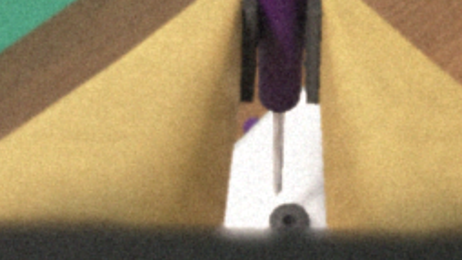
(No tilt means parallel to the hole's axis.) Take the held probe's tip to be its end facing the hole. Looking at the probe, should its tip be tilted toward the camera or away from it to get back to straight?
toward
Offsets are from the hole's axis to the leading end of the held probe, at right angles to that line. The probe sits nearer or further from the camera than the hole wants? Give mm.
Further, 2.0 mm.
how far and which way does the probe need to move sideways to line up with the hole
2.5 mm right
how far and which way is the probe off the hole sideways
2.5 mm left
